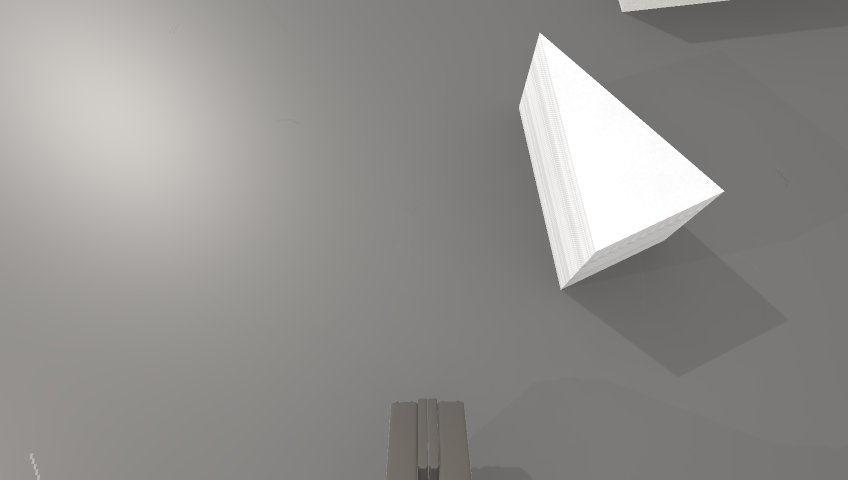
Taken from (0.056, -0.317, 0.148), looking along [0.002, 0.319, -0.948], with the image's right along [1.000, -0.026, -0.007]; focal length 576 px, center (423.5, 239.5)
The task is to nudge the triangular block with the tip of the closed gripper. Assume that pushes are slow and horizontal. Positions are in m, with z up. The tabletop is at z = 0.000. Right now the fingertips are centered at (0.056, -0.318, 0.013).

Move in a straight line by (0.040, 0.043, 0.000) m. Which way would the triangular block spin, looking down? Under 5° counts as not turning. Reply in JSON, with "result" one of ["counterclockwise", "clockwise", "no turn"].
{"result": "counterclockwise"}

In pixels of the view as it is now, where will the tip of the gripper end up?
(586, 247)
